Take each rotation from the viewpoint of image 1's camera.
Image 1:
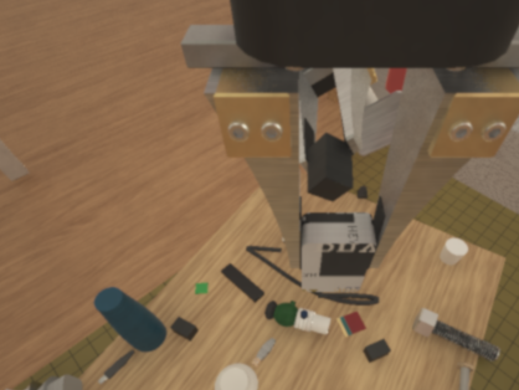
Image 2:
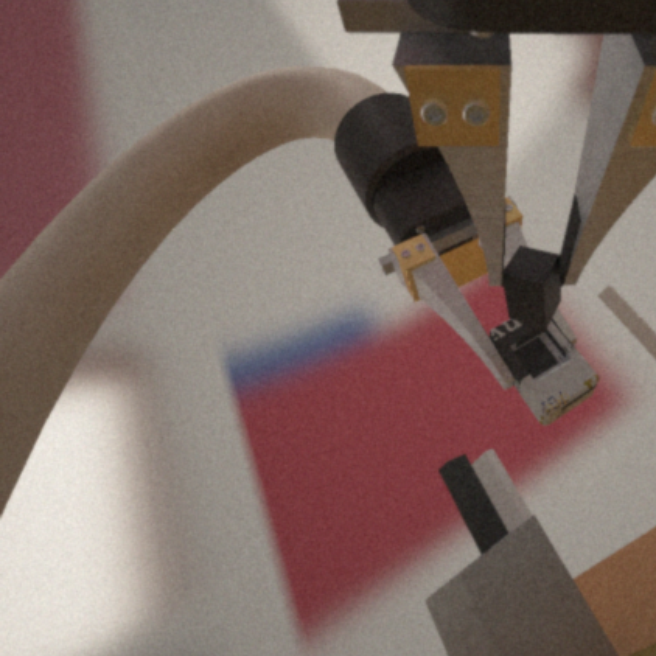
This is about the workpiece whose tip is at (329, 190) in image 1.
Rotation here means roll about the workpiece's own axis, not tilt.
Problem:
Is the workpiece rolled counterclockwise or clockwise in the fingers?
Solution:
Counterclockwise
